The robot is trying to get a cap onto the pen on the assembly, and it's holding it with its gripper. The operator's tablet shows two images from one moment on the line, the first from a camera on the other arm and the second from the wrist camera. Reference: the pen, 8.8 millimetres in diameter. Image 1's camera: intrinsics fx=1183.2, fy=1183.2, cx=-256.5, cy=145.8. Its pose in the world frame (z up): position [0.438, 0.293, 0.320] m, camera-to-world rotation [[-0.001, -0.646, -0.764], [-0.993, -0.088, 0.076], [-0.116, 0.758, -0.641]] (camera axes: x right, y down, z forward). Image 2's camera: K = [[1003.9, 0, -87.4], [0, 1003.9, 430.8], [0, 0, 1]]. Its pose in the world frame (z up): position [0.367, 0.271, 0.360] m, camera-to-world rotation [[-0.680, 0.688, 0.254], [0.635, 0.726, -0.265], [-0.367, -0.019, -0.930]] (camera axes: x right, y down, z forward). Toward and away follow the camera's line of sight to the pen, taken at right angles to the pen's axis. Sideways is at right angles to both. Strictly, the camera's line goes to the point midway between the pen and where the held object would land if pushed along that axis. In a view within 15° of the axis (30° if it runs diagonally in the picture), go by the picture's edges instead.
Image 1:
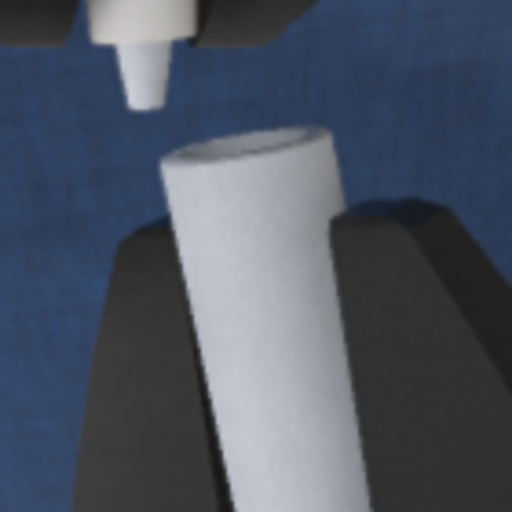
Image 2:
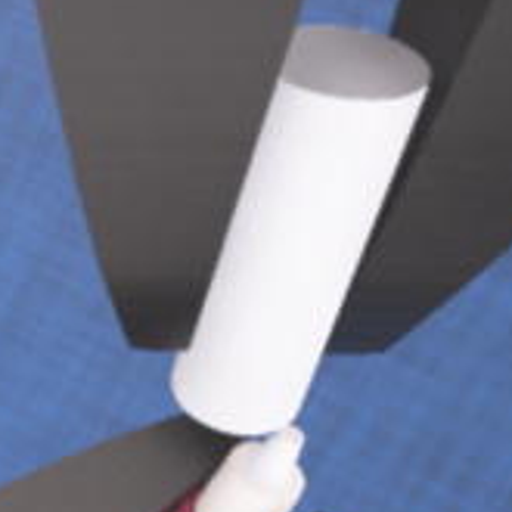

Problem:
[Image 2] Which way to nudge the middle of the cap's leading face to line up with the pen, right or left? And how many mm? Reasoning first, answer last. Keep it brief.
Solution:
Leading end at (234, 391), pen at (291, 434)
Gap along the axis ≈ 3.0 mm
Pushed straight on, it lands at (222, 412)
Its miss has a component of 70.3 px left
Scale that way ≈ 10.31 px/mm
Offset = 70.3 / 10.31 = 6.8 mm
=> 6.8 mm right

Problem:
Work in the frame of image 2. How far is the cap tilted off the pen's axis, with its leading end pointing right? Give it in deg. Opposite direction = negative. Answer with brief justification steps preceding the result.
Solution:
Leading end at (234, 391)
30 mm back along its center line: (326, 111)
If it were straight, that would be at (392, 119)
The difference has a component of 58.9 px left
At about 13.25 px/mm, that's 58.9 / 13.25 = 4.4 mm
Its rear end leans asin(4.4 / 30) = 8° that way, so its leading end points right
=> 8

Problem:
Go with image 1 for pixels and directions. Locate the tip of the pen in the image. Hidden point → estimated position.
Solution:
(146, 106)

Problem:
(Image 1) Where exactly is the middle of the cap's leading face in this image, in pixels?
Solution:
(242, 143)

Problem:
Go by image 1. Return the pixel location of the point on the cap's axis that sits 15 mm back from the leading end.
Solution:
(281, 330)

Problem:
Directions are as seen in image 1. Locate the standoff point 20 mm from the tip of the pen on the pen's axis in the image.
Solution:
(159, 340)

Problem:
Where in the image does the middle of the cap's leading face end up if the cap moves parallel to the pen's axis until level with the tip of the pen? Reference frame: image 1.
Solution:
(240, 105)

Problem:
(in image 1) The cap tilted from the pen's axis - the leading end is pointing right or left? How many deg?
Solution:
9° left

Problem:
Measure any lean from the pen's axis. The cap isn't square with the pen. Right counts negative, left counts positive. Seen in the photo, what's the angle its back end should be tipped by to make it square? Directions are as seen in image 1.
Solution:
9°
